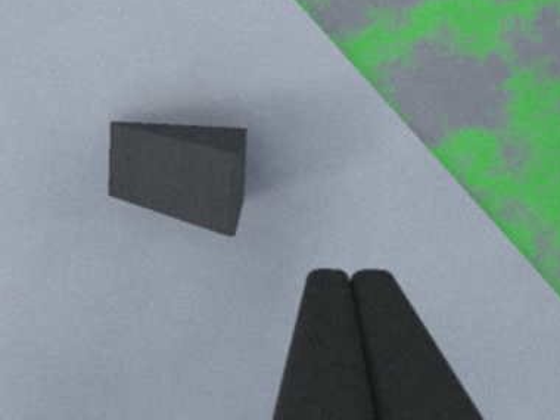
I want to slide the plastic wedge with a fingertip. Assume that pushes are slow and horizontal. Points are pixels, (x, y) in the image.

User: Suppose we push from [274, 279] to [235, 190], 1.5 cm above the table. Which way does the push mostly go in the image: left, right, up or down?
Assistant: up

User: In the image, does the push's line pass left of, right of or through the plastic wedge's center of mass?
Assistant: Right of it

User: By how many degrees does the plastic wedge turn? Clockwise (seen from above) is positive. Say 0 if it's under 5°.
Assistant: -20
